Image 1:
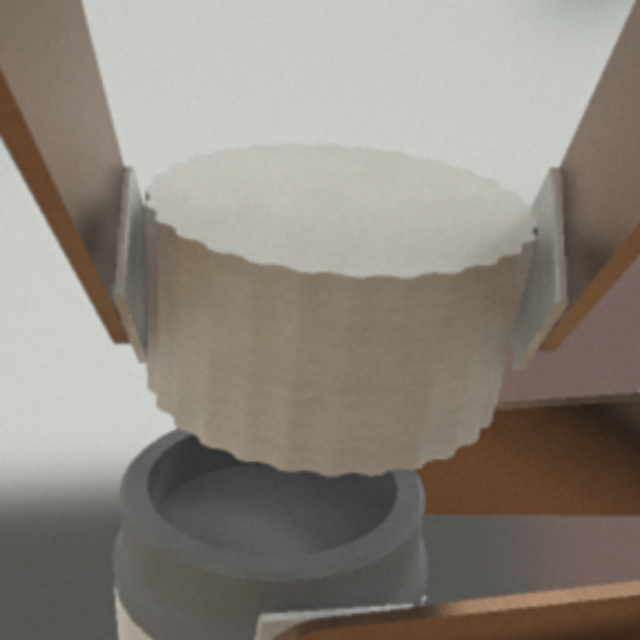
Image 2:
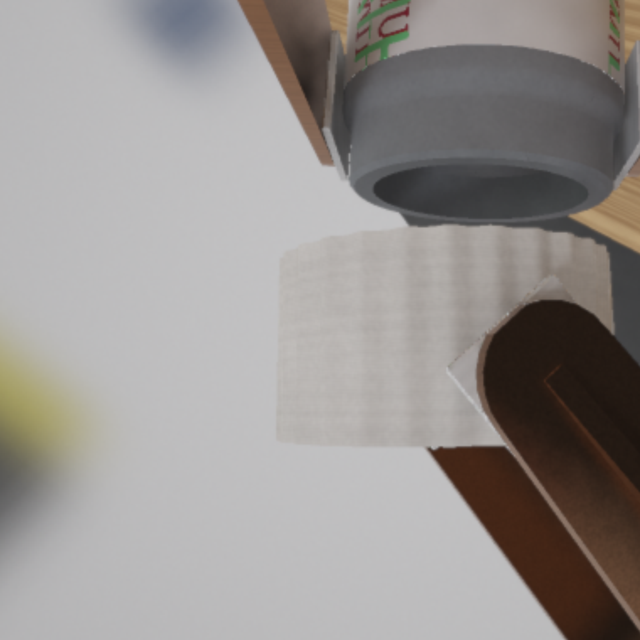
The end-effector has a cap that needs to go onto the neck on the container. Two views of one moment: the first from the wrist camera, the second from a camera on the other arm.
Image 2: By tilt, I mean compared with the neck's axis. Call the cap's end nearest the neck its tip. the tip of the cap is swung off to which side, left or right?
left
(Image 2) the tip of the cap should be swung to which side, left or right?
right
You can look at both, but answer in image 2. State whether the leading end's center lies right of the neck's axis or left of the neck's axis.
left
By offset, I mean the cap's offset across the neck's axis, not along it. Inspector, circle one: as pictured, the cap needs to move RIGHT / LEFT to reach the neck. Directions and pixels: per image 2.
Right
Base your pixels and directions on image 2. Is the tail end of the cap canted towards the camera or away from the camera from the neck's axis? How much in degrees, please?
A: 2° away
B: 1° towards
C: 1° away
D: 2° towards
D
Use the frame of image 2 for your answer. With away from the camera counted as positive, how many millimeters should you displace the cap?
9 mm
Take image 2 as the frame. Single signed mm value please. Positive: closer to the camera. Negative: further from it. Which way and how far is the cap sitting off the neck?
9
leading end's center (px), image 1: (319,376)
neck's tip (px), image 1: (271,480)
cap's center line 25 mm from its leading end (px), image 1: (338,210)
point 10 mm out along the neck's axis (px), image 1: (273,421)
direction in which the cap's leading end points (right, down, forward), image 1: [-0.04, 0.81, 0.58]
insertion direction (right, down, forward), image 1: [0.00, 0.84, 0.54]
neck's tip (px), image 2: (479,195)
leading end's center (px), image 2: (443,263)
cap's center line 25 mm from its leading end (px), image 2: (447,424)
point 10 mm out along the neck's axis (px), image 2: (477,252)
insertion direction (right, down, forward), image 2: [0.04, -0.99, 0.15]
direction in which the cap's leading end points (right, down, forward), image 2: [-0.02, -0.98, 0.18]
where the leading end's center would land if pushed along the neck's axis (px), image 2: (447,181)
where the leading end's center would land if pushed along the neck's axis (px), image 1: (314,454)
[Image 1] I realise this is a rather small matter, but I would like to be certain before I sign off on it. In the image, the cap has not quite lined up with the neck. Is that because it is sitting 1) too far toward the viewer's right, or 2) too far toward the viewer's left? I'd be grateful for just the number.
1
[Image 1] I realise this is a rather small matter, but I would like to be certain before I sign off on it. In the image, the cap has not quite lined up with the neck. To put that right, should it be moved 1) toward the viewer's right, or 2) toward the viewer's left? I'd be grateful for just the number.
2
